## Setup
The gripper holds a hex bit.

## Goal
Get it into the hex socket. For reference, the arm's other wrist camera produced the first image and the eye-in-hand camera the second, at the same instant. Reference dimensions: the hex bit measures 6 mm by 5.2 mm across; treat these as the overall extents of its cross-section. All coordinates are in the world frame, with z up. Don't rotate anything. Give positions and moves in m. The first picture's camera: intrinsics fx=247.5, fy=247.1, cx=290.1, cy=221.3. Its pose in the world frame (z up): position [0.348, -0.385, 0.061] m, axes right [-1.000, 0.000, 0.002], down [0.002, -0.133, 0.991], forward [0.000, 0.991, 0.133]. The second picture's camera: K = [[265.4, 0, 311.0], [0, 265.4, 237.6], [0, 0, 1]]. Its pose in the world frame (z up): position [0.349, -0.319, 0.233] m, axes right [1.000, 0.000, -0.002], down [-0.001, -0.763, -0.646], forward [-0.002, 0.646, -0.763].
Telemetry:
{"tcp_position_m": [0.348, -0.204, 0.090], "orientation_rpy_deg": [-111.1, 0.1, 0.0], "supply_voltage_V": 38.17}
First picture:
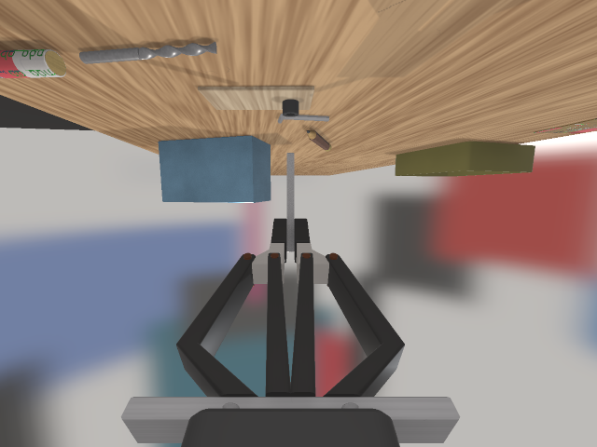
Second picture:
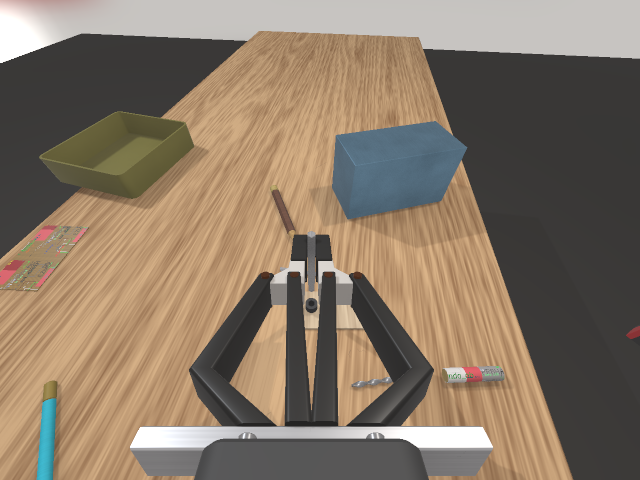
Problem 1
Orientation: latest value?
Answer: [-111.1, 0.1, 0.0]
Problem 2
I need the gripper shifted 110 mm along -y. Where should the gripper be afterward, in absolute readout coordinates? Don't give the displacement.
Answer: [0.348, -0.314, 0.090]
